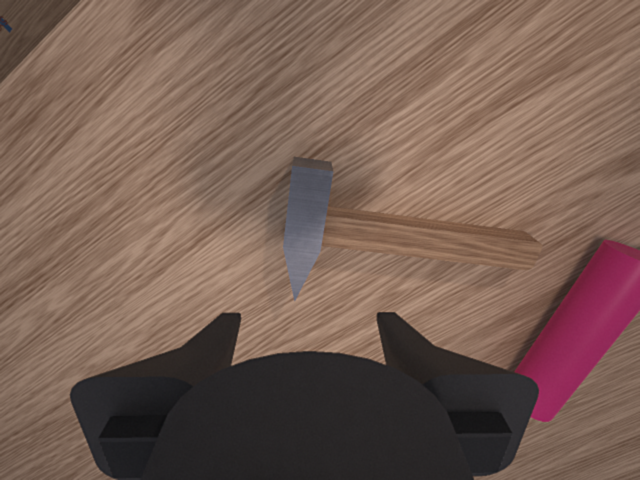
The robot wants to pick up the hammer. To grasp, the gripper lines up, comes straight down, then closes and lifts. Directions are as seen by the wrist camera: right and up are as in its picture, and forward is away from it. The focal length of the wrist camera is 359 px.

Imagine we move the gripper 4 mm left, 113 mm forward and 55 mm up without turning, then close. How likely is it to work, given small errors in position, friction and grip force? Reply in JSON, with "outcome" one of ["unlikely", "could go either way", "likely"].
{"outcome": "likely"}

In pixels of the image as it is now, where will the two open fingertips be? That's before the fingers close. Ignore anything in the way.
(272, 194) and (342, 194)

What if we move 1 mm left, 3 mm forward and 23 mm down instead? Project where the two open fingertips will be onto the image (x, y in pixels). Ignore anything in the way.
(241, 382) and (373, 381)

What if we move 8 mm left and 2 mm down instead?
(215, 321) and (351, 321)

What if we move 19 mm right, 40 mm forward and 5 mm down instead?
(304, 309) and (405, 309)

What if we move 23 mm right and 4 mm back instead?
(311, 319) and (450, 318)

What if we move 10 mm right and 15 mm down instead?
(269, 360) and (404, 360)

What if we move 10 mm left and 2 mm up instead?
(210, 309) and (345, 309)

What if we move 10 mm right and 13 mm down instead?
(272, 356) and (407, 355)
